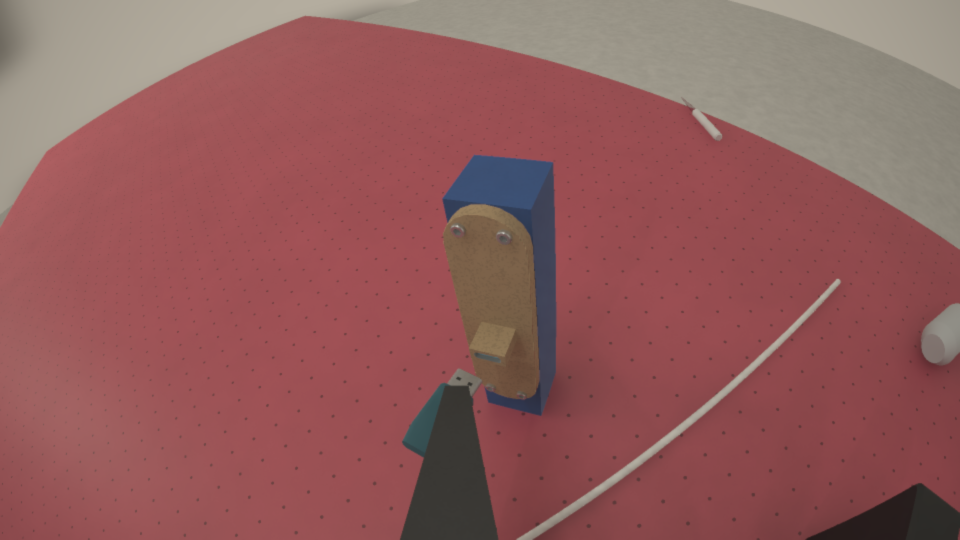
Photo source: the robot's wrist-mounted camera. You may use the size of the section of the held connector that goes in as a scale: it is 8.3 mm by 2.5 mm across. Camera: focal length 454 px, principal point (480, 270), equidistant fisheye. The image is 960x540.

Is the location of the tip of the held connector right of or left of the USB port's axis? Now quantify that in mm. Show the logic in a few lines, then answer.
Tip at (470, 375), USB port at (487, 357)
Gap along the axis ≈ 7.2 mm
Pushed straight in, it lands at (479, 355)
Its miss has a component of 8.4 px left
Scale that way ≈ 3.4 px/mm
Offset = 8.4 / 3.4 = 2.5 mm
Answer: Left, 2.5 mm

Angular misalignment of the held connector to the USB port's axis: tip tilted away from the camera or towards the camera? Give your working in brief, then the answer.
If it were straight, the held connector would be seen about 63° from end-on
It's seen about 61° from end-on
Its rear end leans 63 - 61 = 2° towards the camera, so its tip points away from the camera
Answer: Away

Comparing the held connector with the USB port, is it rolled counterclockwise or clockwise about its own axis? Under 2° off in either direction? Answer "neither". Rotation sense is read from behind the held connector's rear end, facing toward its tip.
Clockwise

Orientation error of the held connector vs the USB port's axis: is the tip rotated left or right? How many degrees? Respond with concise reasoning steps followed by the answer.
Tip at (470, 375)
20 mm back along its center line: (432, 428)
If it were straight, that would be at (442, 435)
The difference has a component of 11.6 px left
At about 3.77 px/mm, that's 11.6 / 3.77 = 3.1 mm
Its rear end leans asin(3.1 / 20) = 9° that way, so its tip points right
Answer: Right, 9°

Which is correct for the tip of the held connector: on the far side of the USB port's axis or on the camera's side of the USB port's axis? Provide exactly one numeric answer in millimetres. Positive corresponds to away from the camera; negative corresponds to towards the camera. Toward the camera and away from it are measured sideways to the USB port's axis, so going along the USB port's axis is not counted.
0.9

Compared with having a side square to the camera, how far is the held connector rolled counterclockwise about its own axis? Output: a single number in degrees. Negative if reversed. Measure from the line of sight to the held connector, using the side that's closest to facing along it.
17
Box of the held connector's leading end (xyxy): [457, 368, 482, 382]
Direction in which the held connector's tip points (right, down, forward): [0.48, -0.59, 0.65]
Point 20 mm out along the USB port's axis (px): (461, 415)
